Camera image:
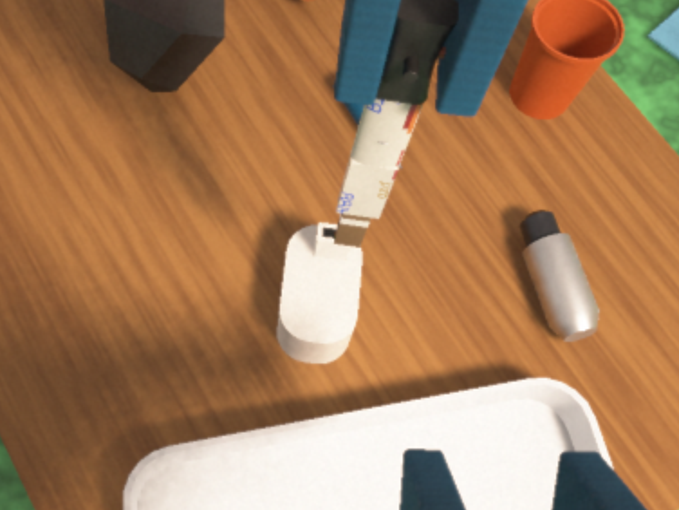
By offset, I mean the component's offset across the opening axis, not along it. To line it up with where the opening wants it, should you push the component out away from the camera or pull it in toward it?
Push out
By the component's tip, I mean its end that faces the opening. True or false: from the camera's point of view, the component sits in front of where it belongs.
True
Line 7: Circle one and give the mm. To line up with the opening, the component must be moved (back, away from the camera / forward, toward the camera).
Back, away from the camera, 26.8 mm
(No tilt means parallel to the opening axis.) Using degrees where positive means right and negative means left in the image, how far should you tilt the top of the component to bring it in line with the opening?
-2°
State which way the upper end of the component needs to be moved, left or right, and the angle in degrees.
Left, 2 degrees
